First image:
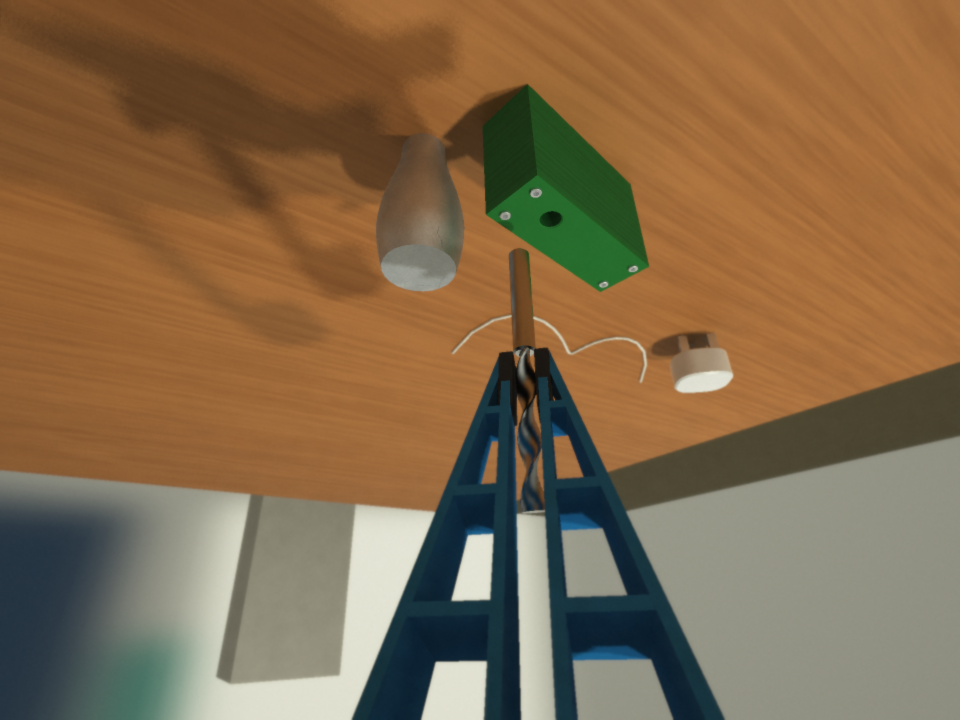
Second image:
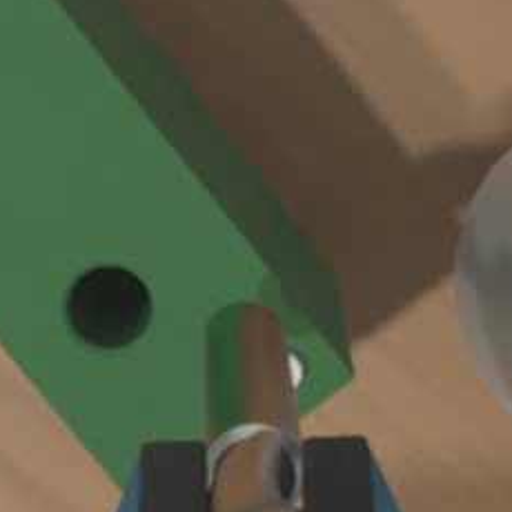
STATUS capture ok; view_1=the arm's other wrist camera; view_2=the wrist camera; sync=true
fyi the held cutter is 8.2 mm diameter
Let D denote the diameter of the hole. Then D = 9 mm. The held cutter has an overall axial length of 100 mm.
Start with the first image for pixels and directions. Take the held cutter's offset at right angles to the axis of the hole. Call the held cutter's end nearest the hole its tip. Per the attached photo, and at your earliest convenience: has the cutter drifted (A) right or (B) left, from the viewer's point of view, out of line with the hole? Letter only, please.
B
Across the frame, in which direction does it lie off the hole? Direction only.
left
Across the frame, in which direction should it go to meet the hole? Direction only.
right
